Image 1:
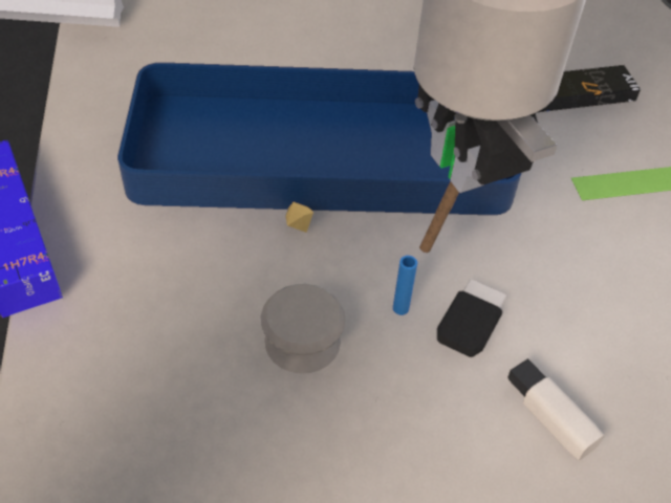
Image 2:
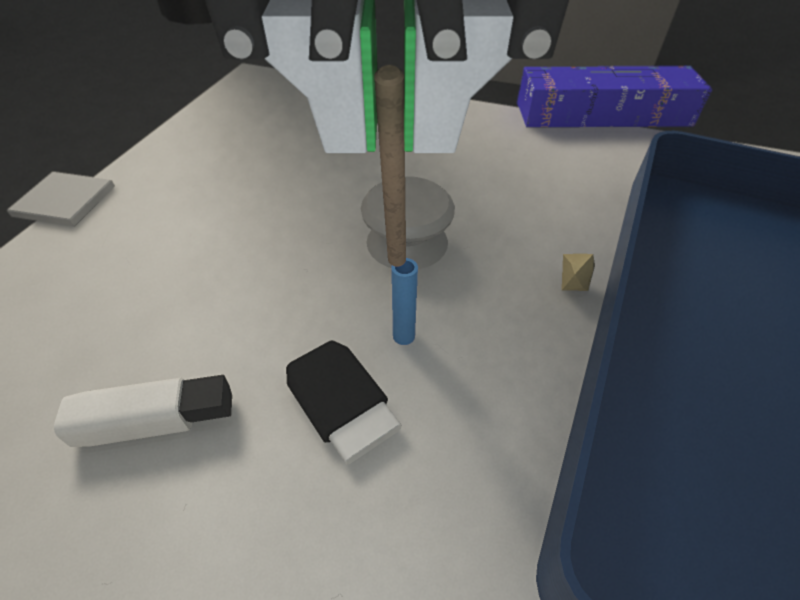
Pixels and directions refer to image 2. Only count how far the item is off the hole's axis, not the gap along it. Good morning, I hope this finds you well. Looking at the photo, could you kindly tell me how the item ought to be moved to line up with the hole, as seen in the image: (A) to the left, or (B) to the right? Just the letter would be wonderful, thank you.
B
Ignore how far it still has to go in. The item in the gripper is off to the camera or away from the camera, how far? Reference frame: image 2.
To the camera, 6.5 mm.
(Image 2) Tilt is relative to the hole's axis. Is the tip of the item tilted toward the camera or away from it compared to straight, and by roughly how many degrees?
Away from the camera, 13.5°
